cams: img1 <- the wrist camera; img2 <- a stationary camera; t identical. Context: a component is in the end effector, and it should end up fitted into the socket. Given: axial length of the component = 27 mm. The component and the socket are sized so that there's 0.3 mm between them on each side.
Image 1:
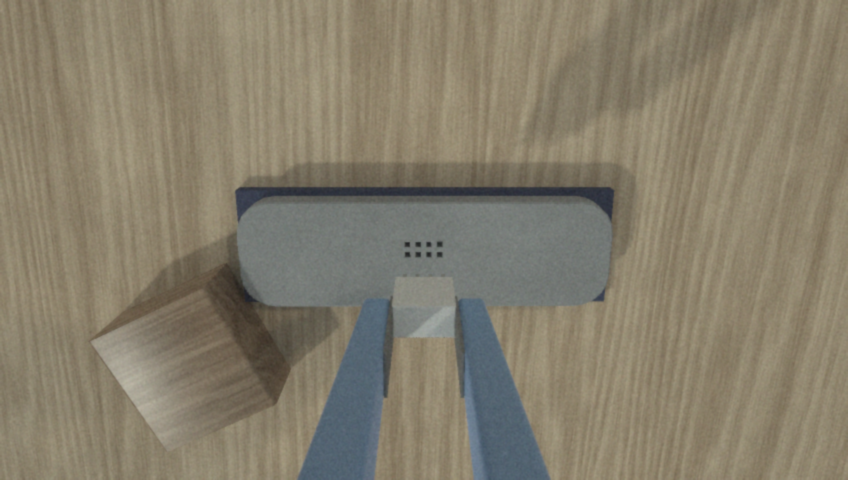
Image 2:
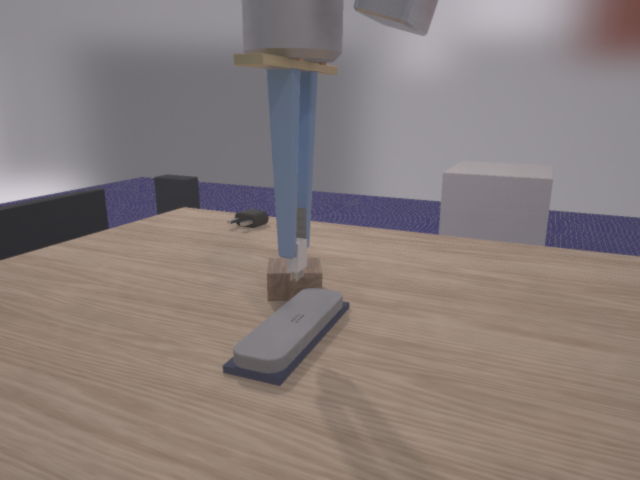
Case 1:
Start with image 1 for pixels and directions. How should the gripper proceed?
It's lined up and straight, so slide it straight in.
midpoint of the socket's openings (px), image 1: (423, 249)
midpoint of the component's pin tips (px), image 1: (423, 281)
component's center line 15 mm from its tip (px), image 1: (423, 302)
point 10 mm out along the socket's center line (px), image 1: (423, 259)
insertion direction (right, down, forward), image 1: [0.00, -0.29, 0.96]
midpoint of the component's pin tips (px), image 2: (297, 278)
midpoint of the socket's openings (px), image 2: (297, 318)
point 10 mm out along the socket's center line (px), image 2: (297, 305)
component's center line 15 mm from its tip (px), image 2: (297, 257)
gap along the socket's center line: 30 mm
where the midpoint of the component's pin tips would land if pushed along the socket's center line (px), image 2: (297, 318)
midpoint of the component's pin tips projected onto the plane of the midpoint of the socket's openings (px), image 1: (423, 248)
